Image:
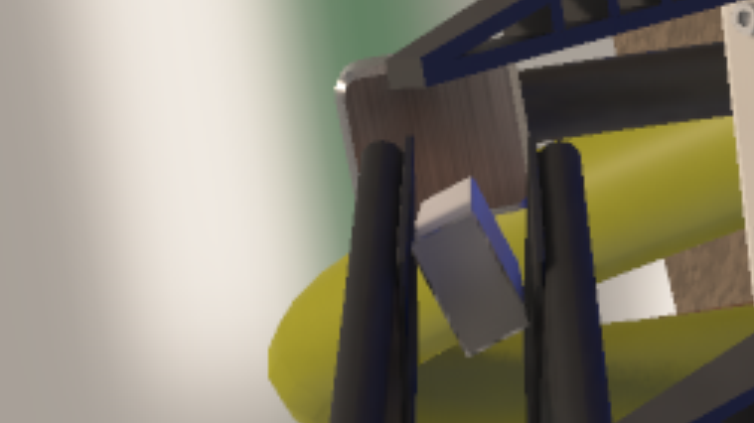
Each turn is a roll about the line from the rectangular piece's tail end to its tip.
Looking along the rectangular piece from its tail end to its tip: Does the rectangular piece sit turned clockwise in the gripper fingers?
No
